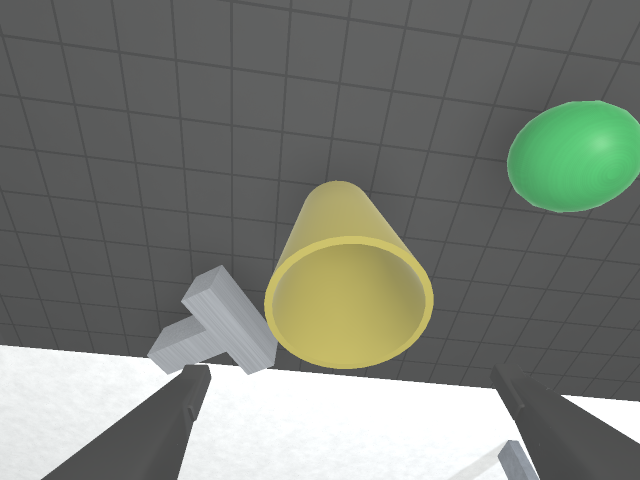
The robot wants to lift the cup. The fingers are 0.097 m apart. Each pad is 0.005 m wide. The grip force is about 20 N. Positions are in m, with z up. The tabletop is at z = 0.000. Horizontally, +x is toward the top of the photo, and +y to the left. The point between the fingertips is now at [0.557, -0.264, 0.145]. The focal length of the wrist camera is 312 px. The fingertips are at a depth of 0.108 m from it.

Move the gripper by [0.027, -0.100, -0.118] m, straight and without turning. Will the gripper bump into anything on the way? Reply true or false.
true

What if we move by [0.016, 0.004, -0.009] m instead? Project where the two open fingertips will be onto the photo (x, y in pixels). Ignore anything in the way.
[201, 318] and [479, 317]

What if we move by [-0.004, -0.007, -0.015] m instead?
[242, 346] and [487, 346]

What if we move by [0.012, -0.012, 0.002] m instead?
[240, 350] and [540, 350]
